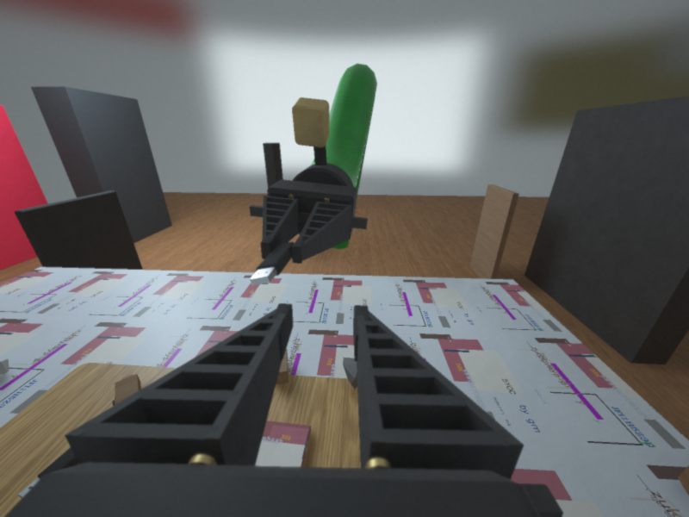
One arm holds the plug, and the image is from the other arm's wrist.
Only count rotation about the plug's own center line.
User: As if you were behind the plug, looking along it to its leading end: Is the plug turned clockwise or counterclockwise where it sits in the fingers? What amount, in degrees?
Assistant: 18.6° clockwise

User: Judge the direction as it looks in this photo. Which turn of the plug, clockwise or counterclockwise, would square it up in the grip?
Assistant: clockwise

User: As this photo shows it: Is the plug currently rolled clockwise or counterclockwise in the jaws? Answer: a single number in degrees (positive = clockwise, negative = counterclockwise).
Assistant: -18.6
